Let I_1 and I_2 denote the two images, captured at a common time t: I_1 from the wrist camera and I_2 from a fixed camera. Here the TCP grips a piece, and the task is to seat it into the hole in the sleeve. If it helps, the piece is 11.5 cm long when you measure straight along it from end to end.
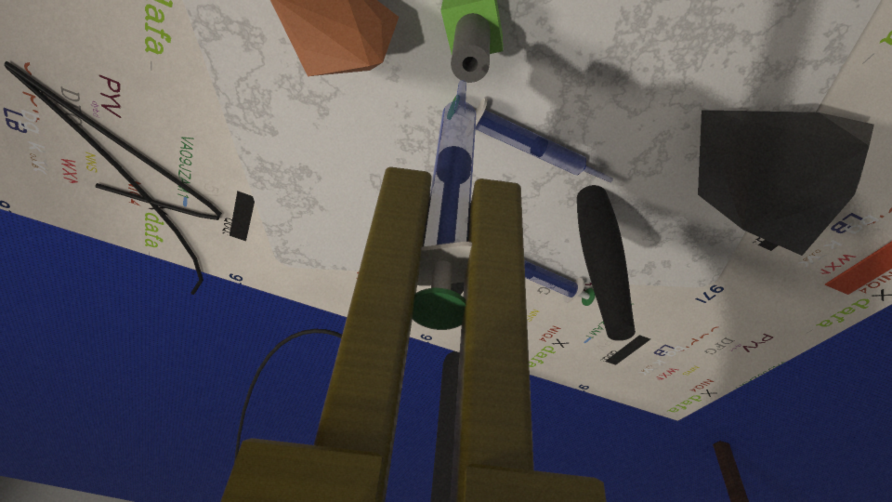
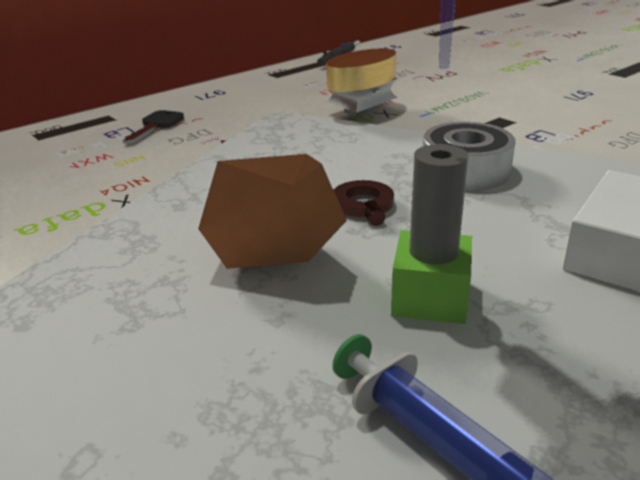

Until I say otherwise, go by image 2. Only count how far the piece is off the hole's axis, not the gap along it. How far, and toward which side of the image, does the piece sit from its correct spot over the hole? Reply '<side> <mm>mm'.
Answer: left 1mm
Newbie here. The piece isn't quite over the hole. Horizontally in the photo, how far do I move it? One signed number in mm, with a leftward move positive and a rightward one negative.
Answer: -1 mm
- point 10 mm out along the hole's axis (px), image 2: (443, 125)
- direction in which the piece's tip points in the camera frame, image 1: [0.07, -0.73, 0.68]
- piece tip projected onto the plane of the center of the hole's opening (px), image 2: (438, 148)
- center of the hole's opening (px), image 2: (441, 154)
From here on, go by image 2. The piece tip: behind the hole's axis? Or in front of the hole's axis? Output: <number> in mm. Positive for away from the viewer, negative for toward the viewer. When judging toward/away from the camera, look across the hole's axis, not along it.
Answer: +5
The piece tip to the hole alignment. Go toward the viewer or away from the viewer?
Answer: toward
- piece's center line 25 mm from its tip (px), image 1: (459, 116)
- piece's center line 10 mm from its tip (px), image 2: (446, 34)
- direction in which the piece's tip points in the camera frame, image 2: [0.04, 0.85, 0.53]
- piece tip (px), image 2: (444, 67)
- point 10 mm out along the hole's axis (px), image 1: (469, 74)
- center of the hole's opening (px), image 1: (470, 64)
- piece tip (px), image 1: (462, 83)
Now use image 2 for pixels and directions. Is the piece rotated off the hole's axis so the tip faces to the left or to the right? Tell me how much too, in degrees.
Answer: right, 1 degree
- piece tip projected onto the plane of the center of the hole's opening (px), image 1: (465, 55)
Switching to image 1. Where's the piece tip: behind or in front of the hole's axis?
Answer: in front
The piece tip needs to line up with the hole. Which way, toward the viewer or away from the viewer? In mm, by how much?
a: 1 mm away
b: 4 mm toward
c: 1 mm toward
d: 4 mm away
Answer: d
